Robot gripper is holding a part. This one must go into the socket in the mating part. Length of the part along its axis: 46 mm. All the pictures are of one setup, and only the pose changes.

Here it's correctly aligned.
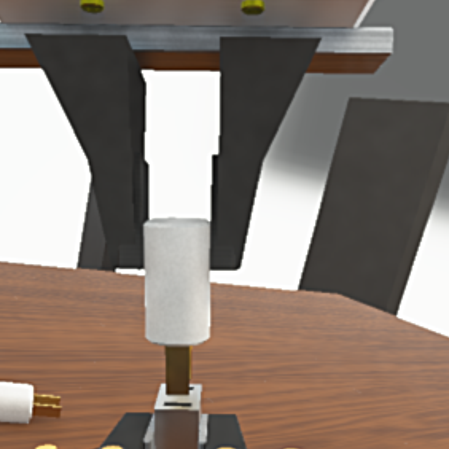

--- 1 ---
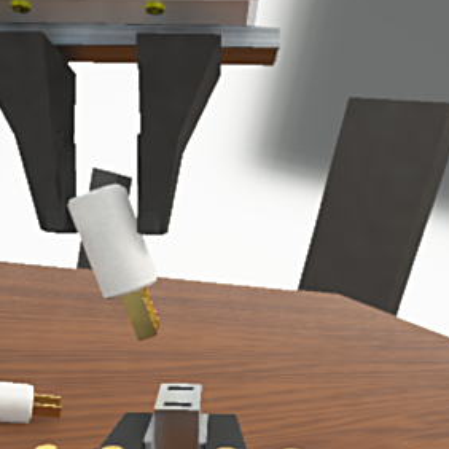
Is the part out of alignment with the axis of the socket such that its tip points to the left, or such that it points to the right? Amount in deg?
20 degrees right
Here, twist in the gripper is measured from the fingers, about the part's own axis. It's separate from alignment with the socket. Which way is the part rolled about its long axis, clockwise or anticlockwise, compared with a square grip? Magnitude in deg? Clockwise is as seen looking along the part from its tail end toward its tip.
2 degrees anticlockwise
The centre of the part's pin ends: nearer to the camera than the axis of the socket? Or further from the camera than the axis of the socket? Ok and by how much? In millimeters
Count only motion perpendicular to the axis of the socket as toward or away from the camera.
27.1 mm further
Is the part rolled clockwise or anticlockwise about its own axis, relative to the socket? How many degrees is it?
2 degrees anticlockwise

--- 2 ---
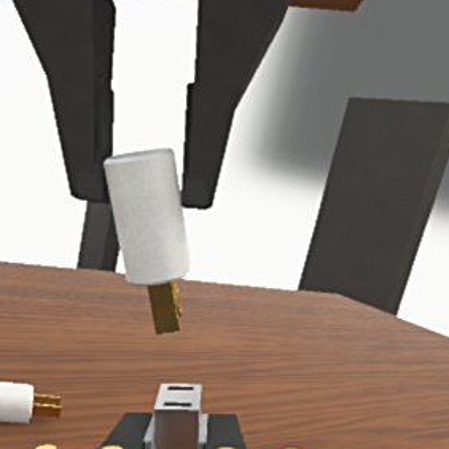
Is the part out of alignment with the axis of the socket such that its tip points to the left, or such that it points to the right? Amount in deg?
9 degrees right
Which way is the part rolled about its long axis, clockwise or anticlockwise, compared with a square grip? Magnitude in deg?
1 degree anticlockwise
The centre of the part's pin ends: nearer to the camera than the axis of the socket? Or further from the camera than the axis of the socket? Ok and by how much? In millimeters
3.4 mm further
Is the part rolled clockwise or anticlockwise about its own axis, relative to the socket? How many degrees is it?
1 degree anticlockwise

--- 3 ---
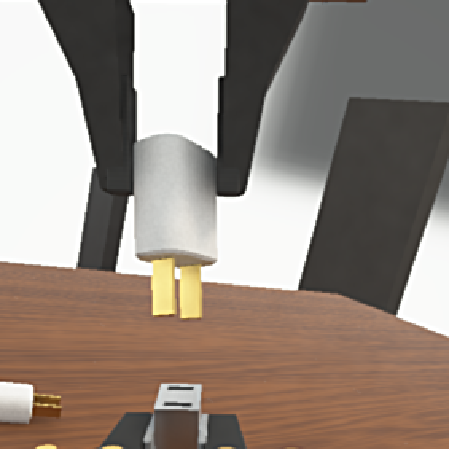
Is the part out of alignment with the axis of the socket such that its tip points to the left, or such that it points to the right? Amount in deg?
1 degree right
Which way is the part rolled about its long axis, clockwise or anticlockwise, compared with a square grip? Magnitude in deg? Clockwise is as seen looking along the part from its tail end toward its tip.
31 degrees clockwise
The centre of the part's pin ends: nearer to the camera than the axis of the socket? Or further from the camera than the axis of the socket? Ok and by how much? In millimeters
0.1 mm nearer
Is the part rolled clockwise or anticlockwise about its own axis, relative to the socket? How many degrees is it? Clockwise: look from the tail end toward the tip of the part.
31 degrees clockwise

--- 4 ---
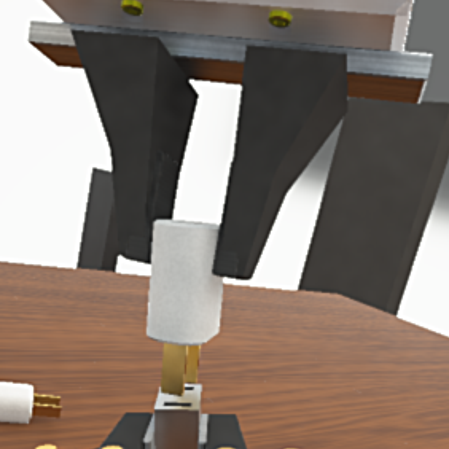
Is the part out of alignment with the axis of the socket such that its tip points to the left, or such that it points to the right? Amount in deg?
5 degrees left
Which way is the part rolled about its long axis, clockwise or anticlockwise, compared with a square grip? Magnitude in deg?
0 degrees
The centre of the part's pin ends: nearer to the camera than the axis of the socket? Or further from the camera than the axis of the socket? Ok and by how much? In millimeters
0.2 mm further
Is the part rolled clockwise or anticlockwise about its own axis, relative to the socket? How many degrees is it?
14 degrees clockwise

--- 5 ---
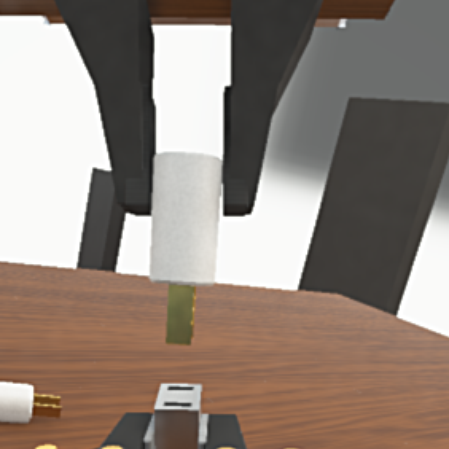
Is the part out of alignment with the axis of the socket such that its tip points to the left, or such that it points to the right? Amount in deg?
3 degrees left
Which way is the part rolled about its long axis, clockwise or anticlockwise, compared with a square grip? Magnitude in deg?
0 degrees
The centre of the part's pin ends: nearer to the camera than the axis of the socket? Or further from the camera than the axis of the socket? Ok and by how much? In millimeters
6.8 mm nearer
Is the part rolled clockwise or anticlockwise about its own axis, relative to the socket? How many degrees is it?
0 degrees

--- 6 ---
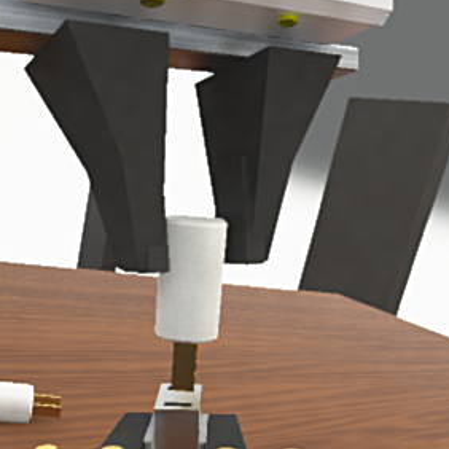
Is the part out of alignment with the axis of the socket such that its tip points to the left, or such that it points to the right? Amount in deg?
4 degrees left
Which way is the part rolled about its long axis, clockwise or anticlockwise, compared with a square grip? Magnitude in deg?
31 degrees clockwise
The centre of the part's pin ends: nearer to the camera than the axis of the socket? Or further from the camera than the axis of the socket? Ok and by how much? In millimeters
1.8 mm further
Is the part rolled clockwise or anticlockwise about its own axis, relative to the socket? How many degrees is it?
0 degrees

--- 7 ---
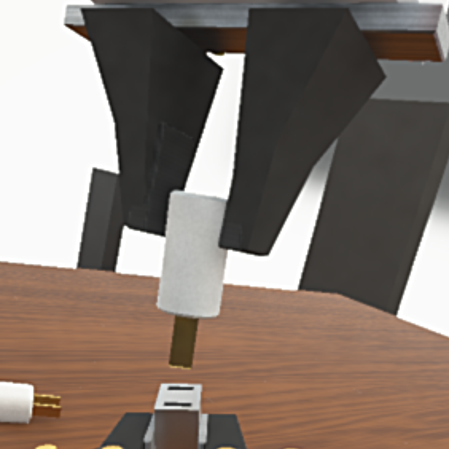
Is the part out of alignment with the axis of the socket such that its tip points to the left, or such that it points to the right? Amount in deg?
8 degrees left
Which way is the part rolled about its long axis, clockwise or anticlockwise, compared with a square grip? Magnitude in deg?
30 degrees anticlockwise
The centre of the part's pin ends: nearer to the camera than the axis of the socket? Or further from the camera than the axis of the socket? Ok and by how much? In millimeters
3.1 mm further
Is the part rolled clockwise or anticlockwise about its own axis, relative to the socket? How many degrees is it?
1 degree anticlockwise
